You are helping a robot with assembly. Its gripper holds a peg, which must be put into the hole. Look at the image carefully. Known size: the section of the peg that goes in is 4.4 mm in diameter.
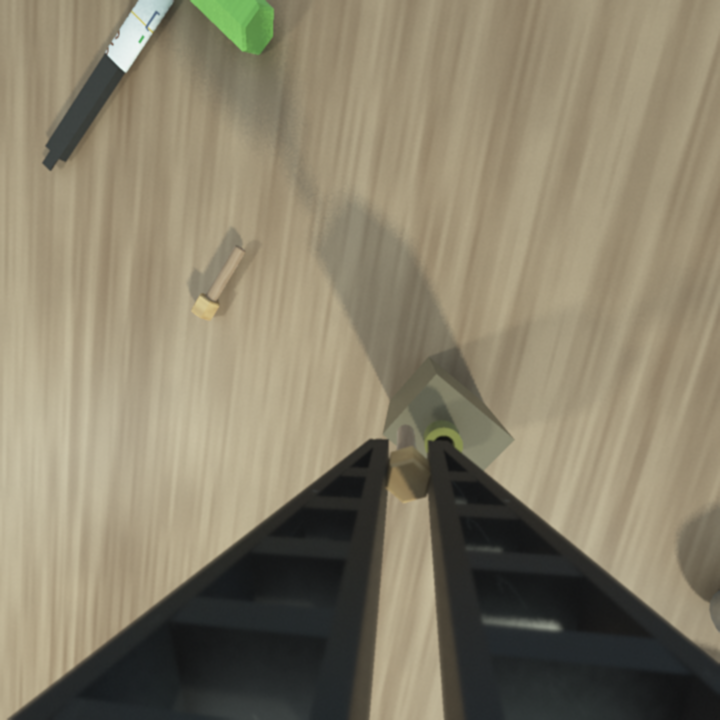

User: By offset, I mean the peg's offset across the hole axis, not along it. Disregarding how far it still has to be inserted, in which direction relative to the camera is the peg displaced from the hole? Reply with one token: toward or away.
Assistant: toward
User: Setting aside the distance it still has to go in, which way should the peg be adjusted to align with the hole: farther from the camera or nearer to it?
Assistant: Farther
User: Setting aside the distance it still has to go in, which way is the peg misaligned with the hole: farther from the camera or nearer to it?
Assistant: Nearer
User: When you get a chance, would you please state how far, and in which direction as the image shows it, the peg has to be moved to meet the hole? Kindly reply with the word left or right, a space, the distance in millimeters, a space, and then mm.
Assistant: right 9.2 mm
